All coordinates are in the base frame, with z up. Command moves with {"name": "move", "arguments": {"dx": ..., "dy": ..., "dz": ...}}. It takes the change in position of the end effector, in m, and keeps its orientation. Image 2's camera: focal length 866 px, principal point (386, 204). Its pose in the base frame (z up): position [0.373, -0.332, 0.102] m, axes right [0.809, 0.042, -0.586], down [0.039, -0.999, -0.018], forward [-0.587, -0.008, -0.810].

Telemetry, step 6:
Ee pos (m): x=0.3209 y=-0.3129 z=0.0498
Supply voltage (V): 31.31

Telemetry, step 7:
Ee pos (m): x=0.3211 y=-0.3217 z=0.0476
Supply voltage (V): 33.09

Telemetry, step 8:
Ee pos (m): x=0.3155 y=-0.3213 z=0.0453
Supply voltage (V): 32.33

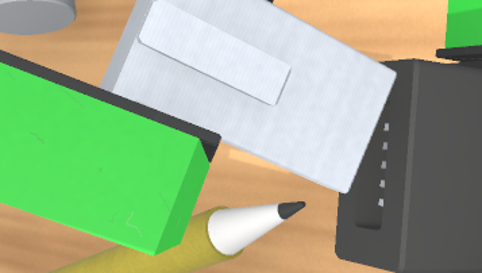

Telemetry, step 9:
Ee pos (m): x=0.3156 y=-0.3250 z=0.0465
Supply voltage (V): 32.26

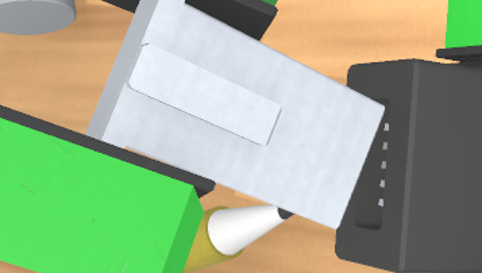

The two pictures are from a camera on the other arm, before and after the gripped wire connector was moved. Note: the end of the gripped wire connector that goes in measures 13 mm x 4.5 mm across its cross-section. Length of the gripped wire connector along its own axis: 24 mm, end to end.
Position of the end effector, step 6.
x=0.3209 y=-0.3129 z=0.0498
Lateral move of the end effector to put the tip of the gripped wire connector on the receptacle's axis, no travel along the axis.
{"name": "move", "arguments": {"dx": -0.0027, "dy": 0.0005, "dz": -0.0009}}
